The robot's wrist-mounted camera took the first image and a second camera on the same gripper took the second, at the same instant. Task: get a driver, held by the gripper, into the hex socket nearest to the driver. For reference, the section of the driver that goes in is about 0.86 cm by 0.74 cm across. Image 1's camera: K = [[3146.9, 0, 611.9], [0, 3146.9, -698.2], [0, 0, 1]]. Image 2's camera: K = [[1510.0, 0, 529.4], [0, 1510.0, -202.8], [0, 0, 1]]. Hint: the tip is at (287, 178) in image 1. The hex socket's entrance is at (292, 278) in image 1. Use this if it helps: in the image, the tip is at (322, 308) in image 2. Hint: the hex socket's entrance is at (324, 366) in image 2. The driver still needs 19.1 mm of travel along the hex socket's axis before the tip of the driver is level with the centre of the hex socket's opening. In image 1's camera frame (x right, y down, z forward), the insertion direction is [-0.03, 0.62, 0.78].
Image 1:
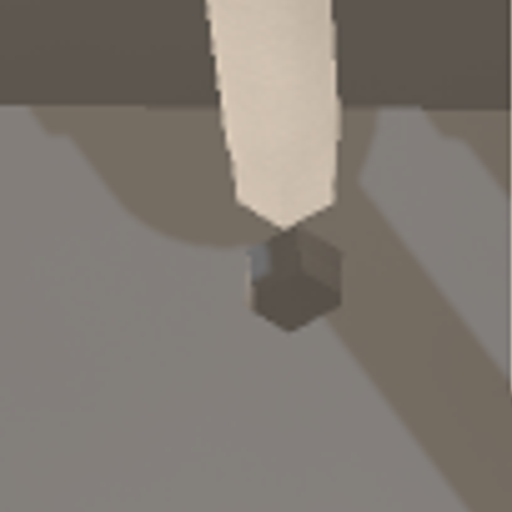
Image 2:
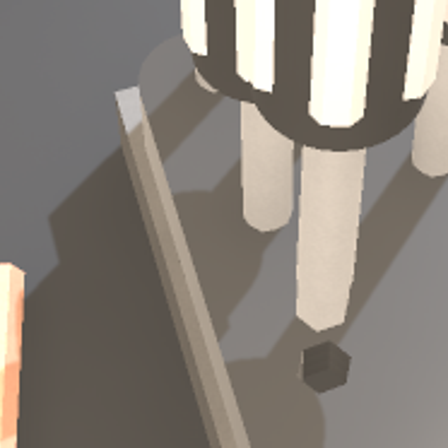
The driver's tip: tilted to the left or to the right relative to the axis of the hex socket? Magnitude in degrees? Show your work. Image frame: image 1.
Tip at (287, 178)
20 mm back along its center line: (276, 73)
If it were straight, that would be at (272, 67)
The difference has a component of 3.3 px to the right
At about 13.83 px/mm, that's 3.3 / 13.83 = 0.2 mm
Its back end leans asin(0.2 / 20) = 1° that way, so its tip points to the left
=> 1° left
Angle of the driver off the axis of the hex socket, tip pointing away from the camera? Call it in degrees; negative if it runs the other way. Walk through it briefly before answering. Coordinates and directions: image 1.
If it were straight, the driver would be seen about 23° from end-on
It's seen about 22° from end-on
Its back end leans 23 - 22 = 1° nearer to the camera, so its tip points further from the camera
=> +1
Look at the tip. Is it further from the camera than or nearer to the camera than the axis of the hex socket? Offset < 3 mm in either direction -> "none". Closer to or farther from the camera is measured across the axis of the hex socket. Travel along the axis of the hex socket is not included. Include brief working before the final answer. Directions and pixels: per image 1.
Image 1: tip at (287, 178), hex socket at (292, 278)
Image 2: tip at (322, 308), hex socket at (324, 366)
Let g be the gap along the axis, d the offset away from image 1's camera, and s the offset to the right in image 1
s ≈ 0.7 mm
In image 1 it looks 7.5 mm out along the axis: 0.37 g + 0.93 d = 7.5
In image 2 it looks 8.5 mm out along the axis: 0.43 g - 0.49 d + 0.76 s = 8.5
Solving: g = 19.1 mm, d = 0.5 mm
=> none
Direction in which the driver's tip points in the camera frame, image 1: [-0.04, 0.60, 0.80]
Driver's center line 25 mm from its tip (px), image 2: (329, 219)
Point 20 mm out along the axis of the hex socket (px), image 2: (327, 307)
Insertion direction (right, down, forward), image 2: [-0.12, 0.72, 0.69]
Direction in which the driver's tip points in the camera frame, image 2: [-0.13, 0.73, 0.67]
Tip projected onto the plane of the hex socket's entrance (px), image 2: (319, 364)
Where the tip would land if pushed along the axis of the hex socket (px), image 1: (300, 271)
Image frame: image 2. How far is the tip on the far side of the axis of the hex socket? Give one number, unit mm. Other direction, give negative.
+0.3
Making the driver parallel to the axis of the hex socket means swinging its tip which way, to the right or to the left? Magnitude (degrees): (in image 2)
1° right
